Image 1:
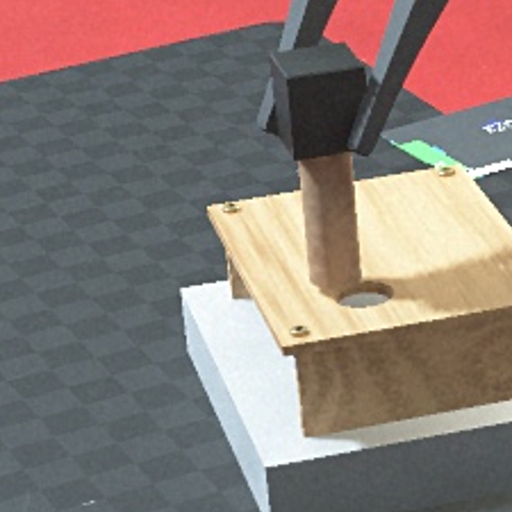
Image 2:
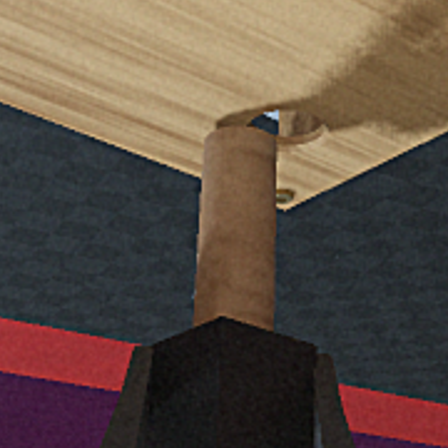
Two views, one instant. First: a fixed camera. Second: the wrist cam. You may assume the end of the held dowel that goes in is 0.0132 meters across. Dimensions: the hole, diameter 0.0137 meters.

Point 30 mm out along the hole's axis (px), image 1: [354, 183]
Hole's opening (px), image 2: [287, 132]
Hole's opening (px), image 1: [363, 294]
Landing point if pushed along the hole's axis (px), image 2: [240, 130]
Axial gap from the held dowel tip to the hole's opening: 2.7 mm
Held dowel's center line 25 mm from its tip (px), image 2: [235, 275]
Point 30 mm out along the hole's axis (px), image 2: [286, 290]
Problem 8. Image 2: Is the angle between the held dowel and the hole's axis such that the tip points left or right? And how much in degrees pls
0°
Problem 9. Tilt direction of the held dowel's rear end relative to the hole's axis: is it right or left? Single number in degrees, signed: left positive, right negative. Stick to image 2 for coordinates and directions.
0
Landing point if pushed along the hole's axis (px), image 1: [336, 287]
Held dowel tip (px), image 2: [240, 144]
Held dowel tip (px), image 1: [335, 278]
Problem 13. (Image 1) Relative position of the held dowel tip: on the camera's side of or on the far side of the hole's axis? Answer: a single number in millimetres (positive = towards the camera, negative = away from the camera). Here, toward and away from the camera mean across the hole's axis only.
-5.4
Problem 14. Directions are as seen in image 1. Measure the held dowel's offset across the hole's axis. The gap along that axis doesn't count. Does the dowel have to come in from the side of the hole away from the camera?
Yes
